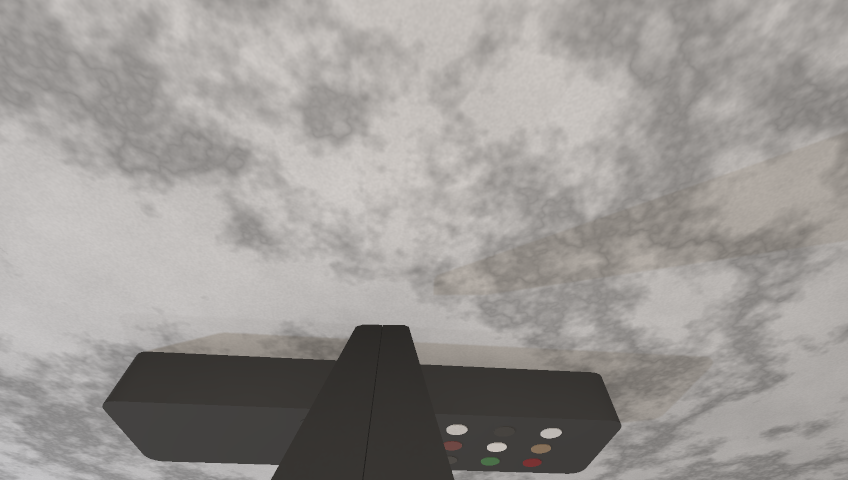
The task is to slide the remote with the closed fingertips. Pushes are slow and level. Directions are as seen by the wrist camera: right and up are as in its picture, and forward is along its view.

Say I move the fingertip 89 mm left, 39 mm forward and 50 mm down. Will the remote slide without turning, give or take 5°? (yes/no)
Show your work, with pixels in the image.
The push goes from (383, 331) to (161, 438).
In the image, it goes mostly left.
The center of mass is at (374, 417). Projected to the push's height, it's at (374, 422).
The push's line passes above the center of mass.
Pushing left, above the center of mass, turns it counterclockwise.
Answer: no

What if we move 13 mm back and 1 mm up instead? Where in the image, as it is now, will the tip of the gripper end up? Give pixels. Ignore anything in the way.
(377, 340)
